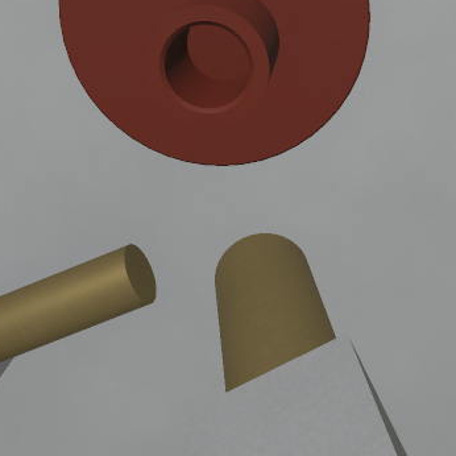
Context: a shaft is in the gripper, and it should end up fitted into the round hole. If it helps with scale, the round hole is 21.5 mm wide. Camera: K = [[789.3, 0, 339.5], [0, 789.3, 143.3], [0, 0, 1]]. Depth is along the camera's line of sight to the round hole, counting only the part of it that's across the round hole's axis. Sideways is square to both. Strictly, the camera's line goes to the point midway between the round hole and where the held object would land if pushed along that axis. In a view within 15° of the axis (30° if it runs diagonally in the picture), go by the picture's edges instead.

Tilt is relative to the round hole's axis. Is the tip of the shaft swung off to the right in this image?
No.
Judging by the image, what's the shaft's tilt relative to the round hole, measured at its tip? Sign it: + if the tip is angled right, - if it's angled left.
-9°
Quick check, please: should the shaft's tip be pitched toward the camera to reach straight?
Yes
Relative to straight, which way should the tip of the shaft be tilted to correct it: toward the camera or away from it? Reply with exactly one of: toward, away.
toward
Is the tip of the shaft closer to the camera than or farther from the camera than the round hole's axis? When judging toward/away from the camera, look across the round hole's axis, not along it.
Farther
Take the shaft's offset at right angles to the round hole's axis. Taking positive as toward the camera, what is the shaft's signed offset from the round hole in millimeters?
-26.8 mm
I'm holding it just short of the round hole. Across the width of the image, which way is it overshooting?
To the right.
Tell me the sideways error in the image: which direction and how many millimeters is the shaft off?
Right, 29.0 mm
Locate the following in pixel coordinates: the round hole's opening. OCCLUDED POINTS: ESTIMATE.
(206, 68)
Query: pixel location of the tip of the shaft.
(262, 277)
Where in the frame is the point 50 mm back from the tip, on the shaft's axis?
(296, 419)
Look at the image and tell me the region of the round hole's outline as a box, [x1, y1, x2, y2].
[163, 25, 249, 109]
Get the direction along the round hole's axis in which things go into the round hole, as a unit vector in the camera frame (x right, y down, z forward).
[-0.01, -0.29, 0.96]
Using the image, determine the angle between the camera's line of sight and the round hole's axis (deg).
15°
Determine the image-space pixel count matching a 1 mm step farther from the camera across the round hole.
3.9
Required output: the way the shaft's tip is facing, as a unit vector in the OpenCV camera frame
[-0.19, -0.27, 0.94]
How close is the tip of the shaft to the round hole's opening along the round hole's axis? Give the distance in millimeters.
Unclear from nearly end-on: probably 38 to 60 mm. A look from the side would help.
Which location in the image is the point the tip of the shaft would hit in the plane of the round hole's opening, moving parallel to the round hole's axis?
(276, 200)
